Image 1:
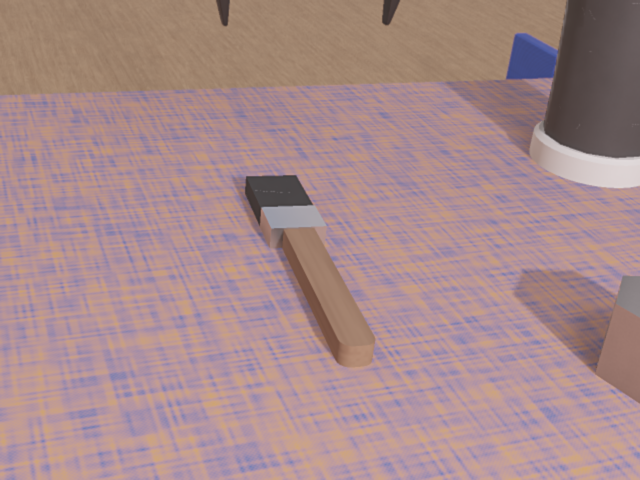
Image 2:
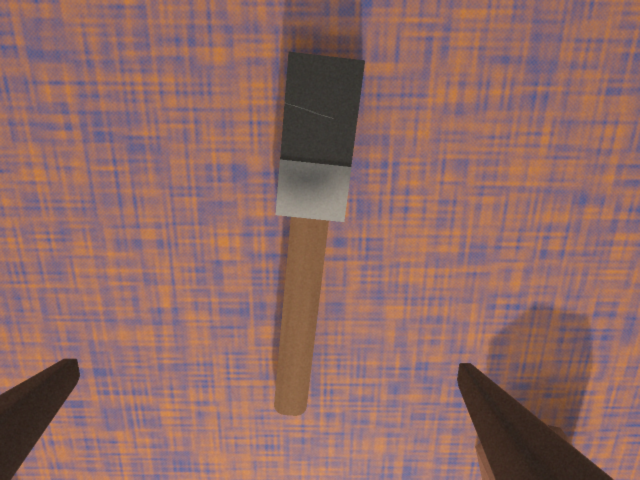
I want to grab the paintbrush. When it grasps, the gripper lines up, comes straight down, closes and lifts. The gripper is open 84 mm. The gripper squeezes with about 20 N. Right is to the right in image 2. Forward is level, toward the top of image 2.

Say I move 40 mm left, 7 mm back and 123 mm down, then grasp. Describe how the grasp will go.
A finger hits the paintbrush on the way in.

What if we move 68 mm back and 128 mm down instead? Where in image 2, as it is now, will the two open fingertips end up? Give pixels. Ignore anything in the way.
(221, 333) and (375, 335)

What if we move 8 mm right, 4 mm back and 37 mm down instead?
(169, 304) and (445, 308)
